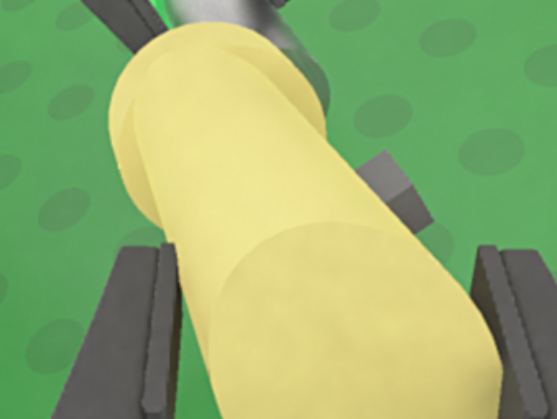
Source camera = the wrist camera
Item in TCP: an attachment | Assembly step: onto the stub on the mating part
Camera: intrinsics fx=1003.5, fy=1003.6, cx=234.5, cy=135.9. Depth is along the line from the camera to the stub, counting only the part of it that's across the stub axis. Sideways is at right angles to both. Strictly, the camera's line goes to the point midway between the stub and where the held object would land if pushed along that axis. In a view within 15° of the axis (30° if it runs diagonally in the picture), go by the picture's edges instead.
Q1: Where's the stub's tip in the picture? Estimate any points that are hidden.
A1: (272, 104)
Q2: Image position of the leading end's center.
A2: (206, 116)
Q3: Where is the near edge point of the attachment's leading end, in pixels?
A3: (161, 34)
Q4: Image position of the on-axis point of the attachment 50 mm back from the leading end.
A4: (287, 255)
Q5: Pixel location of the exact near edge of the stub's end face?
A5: (248, 55)
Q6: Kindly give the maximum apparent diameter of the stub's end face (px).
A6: 120 px
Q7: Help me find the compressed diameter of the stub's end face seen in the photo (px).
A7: 104 px
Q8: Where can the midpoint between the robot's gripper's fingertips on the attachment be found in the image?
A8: (325, 279)
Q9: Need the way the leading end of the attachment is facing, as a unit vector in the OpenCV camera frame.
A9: [-0.22, -0.35, 0.91]
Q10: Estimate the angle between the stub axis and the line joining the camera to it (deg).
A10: 29°
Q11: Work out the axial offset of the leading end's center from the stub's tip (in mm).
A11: 4 mm
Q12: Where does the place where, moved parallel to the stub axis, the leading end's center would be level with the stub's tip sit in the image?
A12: (202, 106)
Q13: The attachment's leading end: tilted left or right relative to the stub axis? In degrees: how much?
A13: left, 3°
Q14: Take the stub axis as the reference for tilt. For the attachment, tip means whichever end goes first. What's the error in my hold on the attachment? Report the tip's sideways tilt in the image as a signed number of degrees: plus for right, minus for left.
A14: -3°
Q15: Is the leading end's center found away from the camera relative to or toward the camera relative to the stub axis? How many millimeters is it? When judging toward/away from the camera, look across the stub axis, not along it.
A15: toward, 6 mm
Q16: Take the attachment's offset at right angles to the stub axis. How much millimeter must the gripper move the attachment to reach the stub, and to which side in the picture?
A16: 11 mm to the right
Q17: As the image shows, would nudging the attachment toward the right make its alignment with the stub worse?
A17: No
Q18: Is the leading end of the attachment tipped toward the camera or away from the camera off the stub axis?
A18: away
